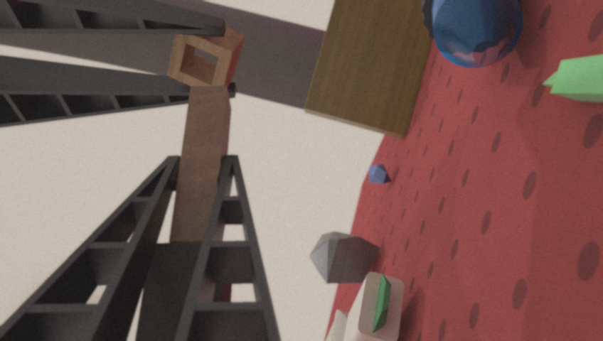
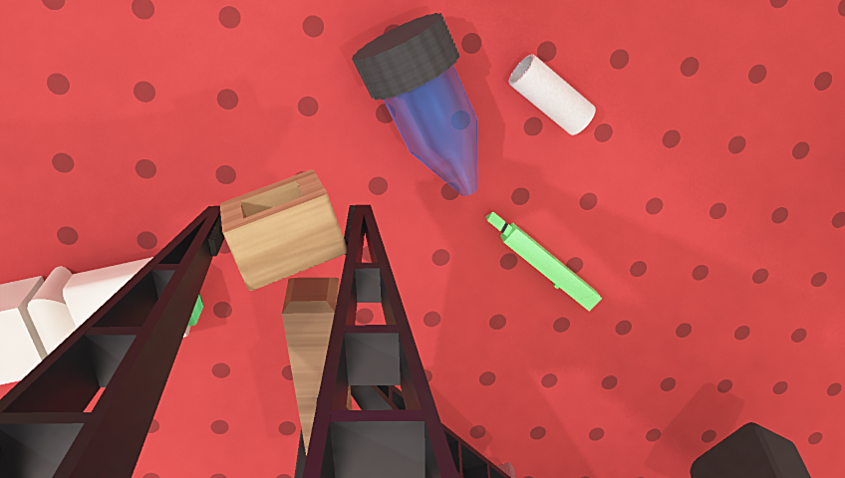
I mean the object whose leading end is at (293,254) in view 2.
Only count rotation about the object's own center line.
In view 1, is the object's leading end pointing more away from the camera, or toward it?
toward
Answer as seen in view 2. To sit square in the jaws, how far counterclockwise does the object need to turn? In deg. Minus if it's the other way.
-16
